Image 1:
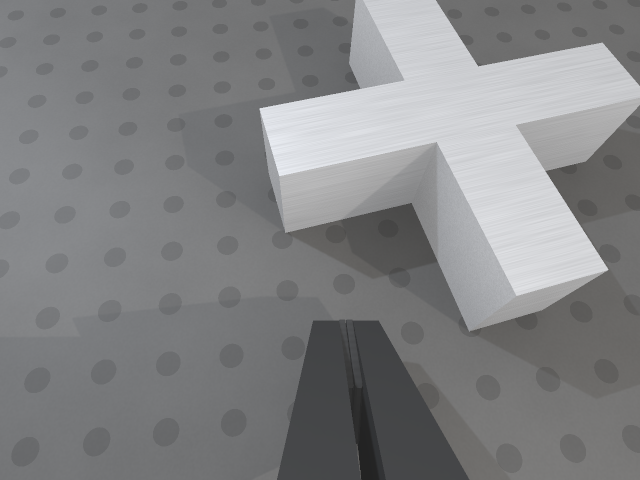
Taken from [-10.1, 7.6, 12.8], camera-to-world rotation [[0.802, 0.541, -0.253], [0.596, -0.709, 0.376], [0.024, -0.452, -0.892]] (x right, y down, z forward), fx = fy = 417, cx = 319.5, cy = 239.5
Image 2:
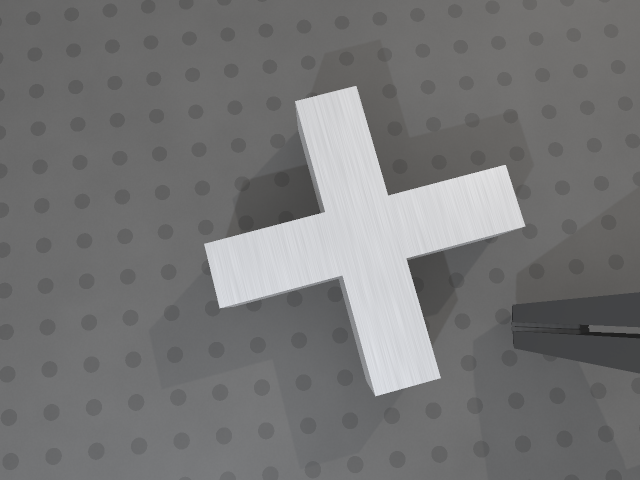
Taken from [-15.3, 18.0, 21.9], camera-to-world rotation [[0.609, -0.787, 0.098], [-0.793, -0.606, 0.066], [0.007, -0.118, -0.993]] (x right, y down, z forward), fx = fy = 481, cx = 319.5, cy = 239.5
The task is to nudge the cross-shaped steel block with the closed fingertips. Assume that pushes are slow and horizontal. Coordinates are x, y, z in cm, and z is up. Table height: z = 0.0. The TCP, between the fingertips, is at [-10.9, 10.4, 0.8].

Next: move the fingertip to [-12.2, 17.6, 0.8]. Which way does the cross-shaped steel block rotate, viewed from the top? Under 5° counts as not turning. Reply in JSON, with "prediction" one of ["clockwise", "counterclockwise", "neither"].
{"prediction": "neither"}
